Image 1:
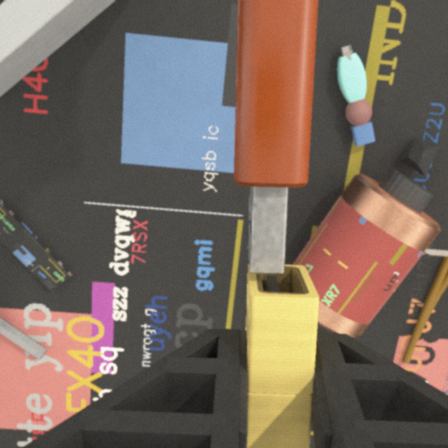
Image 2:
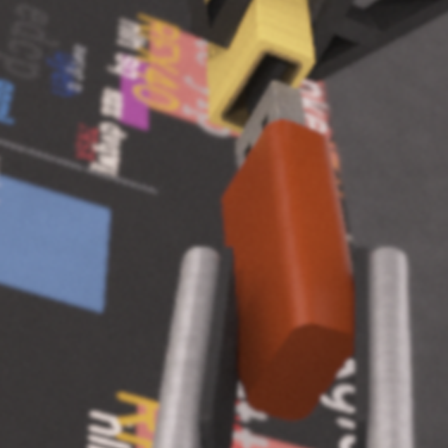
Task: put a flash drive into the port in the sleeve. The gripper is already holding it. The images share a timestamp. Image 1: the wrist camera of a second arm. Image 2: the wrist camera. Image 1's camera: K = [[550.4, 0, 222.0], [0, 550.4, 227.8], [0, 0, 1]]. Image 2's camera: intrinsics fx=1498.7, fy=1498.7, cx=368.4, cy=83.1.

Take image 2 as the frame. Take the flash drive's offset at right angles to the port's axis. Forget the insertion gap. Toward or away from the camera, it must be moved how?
Toward the camera
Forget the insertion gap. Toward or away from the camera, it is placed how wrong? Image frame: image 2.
Too far away from the camera
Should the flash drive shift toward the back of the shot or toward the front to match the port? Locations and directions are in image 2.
Toward the front
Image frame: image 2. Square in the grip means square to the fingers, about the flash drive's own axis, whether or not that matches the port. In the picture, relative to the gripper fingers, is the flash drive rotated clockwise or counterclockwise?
It's rotated clockwise.
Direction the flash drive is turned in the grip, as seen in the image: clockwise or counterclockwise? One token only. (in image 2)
clockwise
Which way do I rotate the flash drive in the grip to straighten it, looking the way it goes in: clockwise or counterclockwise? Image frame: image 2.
counterclockwise
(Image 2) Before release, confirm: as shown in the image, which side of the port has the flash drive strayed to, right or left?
Right
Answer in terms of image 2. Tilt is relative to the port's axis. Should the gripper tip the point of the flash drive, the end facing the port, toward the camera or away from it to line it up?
Toward the camera
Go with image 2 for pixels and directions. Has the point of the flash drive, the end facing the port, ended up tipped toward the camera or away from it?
Away from it
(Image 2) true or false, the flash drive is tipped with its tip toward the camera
false
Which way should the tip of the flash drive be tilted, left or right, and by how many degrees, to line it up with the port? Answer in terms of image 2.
Right, 2 degrees
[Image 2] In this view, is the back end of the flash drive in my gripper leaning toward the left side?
No
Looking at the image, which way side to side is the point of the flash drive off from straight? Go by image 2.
Left
